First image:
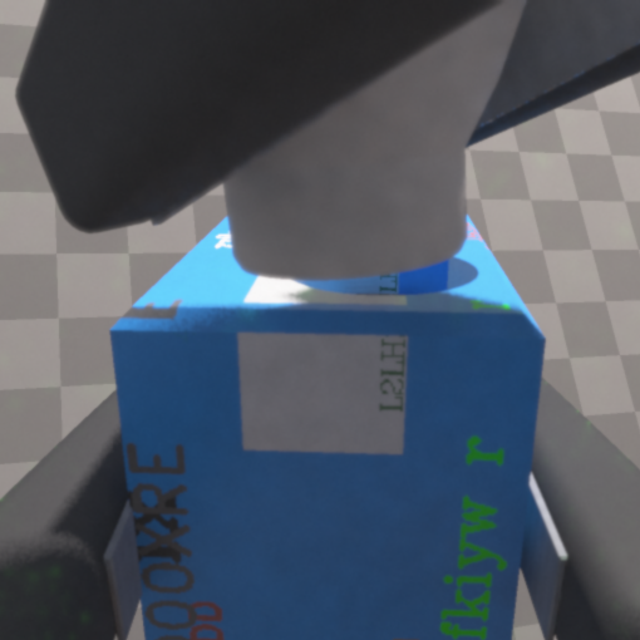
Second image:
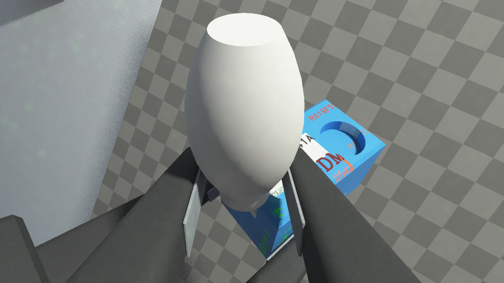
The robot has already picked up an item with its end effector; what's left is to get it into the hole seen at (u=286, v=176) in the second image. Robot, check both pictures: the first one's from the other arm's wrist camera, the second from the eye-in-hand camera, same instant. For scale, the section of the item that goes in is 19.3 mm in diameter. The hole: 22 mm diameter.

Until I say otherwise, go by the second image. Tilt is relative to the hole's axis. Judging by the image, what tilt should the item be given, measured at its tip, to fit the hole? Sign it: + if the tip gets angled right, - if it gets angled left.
-3°
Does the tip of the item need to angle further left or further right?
Further left
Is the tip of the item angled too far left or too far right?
Too far right
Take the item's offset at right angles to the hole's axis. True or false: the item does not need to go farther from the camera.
False
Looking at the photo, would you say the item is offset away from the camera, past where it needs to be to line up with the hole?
No
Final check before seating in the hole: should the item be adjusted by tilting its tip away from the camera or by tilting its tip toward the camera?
It should be adjusted by tilting its tip 5° away from the camera.
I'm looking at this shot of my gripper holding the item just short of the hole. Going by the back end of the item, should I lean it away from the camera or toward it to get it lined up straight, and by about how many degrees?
Toward the camera, 5°
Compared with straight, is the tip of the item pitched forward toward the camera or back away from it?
The tip is pitched forward toward the camera.
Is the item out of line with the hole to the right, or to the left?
left
